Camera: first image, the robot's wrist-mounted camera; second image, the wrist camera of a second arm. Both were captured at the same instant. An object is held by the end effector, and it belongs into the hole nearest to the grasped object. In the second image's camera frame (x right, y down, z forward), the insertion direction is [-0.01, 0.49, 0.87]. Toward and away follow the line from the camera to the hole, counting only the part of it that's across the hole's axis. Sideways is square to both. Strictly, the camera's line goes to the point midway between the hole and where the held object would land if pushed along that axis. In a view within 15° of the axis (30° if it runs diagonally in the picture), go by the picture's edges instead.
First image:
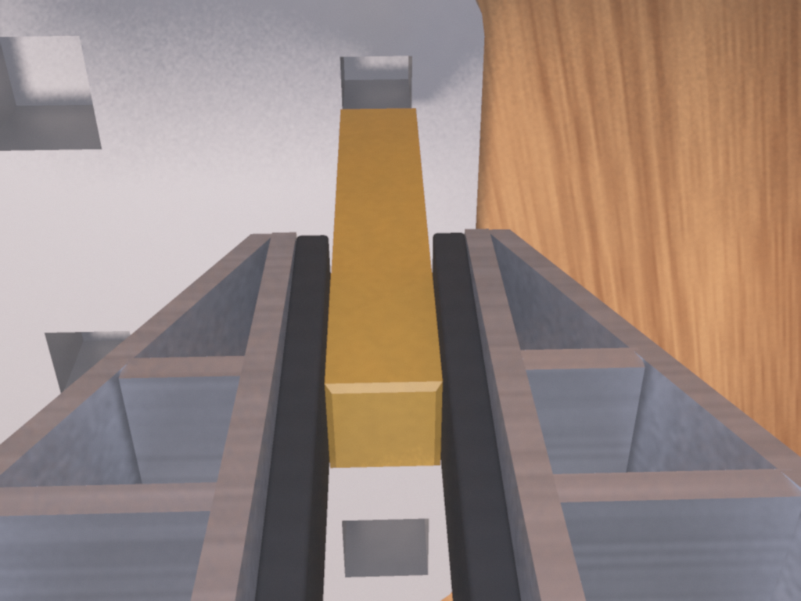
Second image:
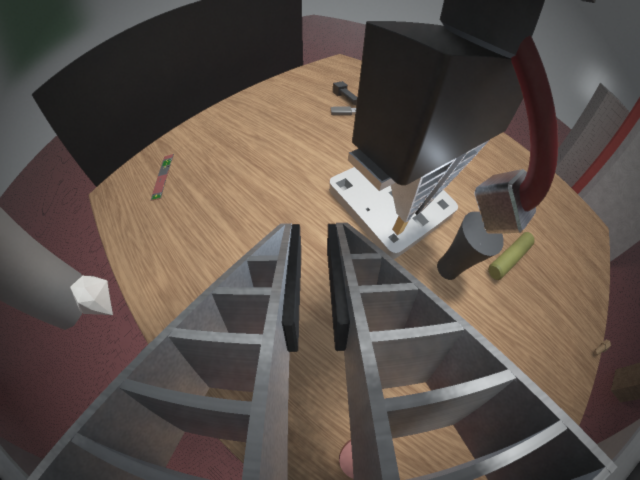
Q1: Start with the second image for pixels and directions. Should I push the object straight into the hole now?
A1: Yes. It's lined up and straight, so push it straight in.

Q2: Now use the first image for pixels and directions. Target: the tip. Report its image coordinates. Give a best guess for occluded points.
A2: [378, 141]

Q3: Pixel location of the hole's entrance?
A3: [376, 90]

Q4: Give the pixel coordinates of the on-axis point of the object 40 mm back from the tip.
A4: [384, 407]

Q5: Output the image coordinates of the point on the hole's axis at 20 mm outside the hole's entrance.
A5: [378, 175]

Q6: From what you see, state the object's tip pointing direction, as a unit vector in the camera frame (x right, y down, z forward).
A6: [-0.03, -0.58, 0.82]

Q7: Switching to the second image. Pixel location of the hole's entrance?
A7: [393, 238]

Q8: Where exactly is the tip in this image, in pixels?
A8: [397, 230]

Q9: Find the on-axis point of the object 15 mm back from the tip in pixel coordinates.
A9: [402, 221]

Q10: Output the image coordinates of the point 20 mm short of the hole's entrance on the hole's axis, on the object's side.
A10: [399, 226]

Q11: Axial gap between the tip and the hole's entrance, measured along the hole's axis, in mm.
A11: 13.0 mm

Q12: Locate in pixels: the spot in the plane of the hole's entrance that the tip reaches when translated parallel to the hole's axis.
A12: [393, 238]

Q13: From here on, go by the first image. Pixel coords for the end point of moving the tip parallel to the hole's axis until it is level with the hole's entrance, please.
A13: [377, 89]
